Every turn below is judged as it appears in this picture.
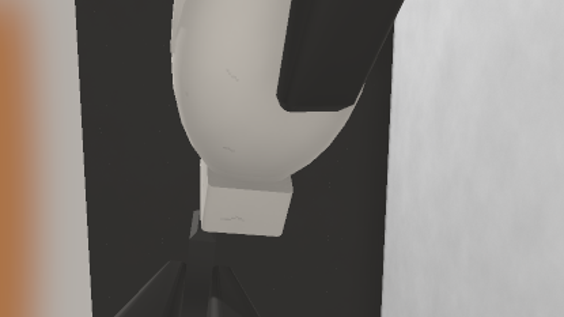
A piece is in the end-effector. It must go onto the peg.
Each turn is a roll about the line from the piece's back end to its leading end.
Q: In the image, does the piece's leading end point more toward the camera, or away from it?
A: Away
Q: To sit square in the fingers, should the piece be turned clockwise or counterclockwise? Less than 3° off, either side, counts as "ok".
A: Counterclockwise
